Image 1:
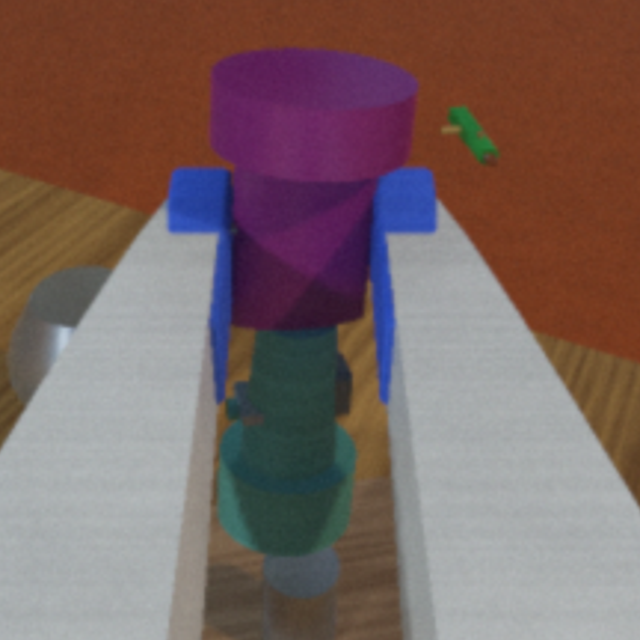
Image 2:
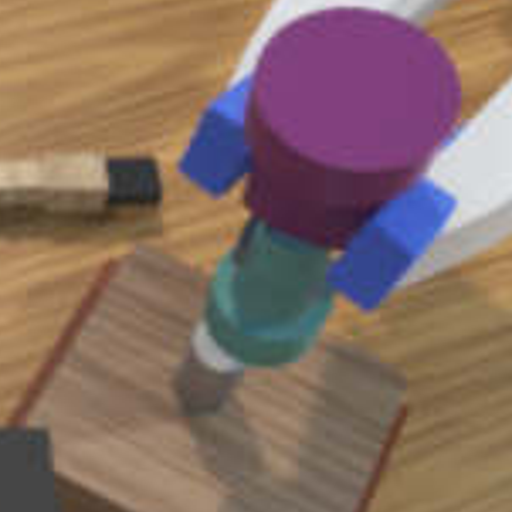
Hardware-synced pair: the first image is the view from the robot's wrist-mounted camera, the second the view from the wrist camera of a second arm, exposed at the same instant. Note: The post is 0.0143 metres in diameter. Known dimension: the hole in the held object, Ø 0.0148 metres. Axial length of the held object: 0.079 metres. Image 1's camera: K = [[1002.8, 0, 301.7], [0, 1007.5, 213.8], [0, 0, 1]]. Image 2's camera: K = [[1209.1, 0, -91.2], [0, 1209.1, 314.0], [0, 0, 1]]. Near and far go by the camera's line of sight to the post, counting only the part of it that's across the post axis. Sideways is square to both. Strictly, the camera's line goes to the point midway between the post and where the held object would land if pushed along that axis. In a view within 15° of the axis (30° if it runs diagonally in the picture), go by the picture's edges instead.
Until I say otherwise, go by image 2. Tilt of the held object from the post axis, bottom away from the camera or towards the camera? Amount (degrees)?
away, 7°
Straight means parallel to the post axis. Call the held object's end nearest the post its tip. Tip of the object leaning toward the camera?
No
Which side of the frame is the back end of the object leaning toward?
Left
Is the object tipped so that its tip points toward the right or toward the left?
Its tip points toward the right.
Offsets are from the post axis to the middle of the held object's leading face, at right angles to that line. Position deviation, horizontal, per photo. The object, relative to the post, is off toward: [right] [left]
Right
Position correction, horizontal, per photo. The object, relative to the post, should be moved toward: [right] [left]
Left
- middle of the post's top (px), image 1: [301, 565]
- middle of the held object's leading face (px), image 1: [283, 510]
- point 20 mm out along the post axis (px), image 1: [304, 489]
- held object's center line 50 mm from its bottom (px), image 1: [302, 257]
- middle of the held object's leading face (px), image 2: [261, 316]
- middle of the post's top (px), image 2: [225, 343]
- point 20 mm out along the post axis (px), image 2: [251, 296]
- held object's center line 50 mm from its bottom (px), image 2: [313, 189]
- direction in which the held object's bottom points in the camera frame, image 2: [0.08, 0.44, 0.90]
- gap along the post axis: 15.5 mm
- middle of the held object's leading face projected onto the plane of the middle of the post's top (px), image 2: [240, 352]
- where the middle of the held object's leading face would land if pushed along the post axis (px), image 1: [282, 567]
